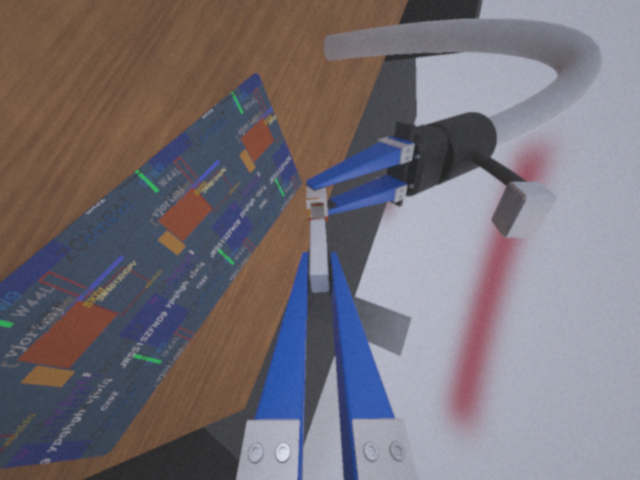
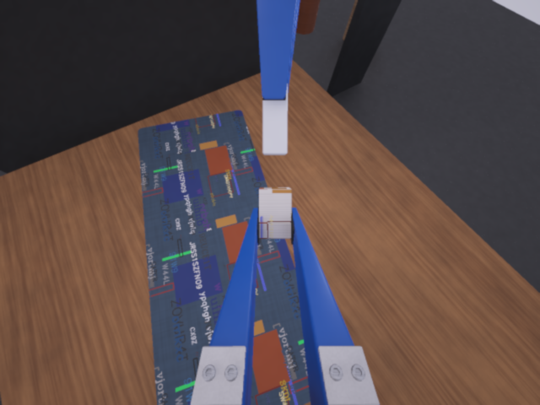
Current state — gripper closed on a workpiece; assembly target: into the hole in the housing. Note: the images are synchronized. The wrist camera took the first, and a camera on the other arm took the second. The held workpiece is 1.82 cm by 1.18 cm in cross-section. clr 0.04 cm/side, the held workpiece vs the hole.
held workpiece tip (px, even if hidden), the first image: [318, 228]
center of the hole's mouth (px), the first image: [317, 211]
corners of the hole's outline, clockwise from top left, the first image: [309, 202], [323, 201], [324, 219], [311, 220]
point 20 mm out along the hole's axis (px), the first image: [317, 223]
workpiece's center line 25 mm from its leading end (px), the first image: [318, 248]
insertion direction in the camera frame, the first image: [-0.02, -0.63, 0.77]
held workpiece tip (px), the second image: [274, 154]
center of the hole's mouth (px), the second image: [274, 188]
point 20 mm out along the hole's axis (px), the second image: [274, 162]
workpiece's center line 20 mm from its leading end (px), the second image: [274, 127]
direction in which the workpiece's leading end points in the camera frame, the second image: [0.00, 0.99, 0.14]
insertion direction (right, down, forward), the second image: [0.00, 0.99, 0.15]
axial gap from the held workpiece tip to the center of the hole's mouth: 26 mm
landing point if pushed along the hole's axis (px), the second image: [274, 188]
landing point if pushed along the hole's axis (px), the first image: [317, 211]
